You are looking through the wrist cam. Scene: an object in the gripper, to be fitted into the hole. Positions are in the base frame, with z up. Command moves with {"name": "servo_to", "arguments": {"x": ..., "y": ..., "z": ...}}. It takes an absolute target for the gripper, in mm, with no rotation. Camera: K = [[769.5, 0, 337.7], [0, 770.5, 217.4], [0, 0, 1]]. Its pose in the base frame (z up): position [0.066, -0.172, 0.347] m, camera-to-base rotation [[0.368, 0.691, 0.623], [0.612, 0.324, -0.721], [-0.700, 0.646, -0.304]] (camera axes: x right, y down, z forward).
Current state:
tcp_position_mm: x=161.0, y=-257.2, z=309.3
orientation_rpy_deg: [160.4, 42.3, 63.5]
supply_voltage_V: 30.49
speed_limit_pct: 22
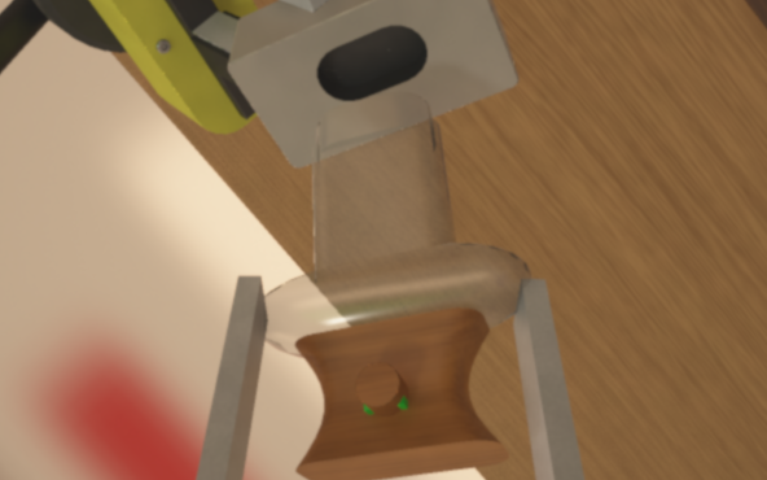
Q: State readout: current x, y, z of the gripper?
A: x=161.0, y=-257.2, z=309.3

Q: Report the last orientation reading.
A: [160.4, 42.3, 63.5]

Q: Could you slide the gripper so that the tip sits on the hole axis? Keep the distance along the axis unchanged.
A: {"name": "servo_to", "arguments": {"x": 157.6, "y": -256.4, "z": 308.5}}
